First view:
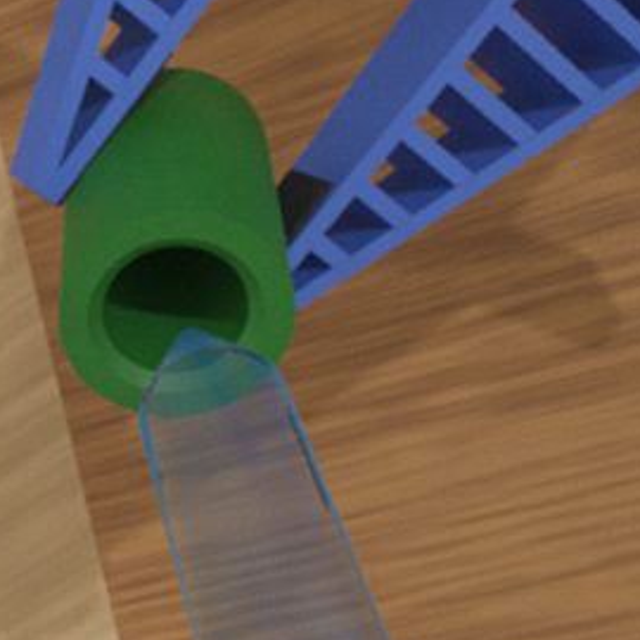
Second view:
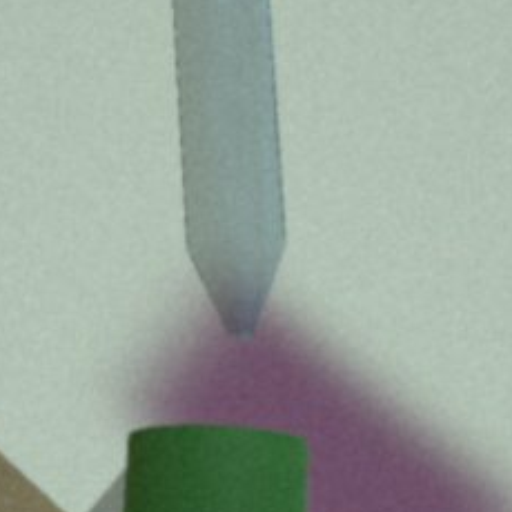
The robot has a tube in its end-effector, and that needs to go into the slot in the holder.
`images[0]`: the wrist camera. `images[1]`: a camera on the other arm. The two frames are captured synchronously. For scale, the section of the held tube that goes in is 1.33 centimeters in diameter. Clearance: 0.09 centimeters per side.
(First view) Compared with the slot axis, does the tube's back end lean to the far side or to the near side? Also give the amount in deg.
1.3° to the far side
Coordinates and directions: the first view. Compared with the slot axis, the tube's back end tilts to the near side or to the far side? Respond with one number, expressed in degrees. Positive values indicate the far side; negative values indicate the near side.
1.3
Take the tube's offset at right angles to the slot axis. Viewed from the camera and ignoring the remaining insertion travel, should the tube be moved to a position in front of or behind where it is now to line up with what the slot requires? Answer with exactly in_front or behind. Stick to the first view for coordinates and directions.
behind
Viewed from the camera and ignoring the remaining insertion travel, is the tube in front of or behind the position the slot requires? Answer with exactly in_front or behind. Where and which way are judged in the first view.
in_front
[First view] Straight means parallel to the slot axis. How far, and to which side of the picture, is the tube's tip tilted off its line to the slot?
7.5° to the left
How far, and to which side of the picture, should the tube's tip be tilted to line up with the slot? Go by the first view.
7.5° to the right
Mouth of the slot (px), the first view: [175, 318]
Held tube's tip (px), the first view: [190, 343]
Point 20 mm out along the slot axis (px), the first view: [181, 422]
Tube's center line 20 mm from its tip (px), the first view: [230, 463]
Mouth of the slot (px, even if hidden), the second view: [218, 440]
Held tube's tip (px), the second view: [242, 335]
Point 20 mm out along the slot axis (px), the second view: [225, 297]
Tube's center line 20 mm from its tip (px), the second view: [232, 188]
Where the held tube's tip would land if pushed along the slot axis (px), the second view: [237, 436]
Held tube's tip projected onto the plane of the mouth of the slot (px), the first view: [185, 277]
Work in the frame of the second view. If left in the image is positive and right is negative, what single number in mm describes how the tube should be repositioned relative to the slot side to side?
+2.5 mm
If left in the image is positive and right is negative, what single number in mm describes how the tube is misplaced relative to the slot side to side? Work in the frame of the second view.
-2.5 mm
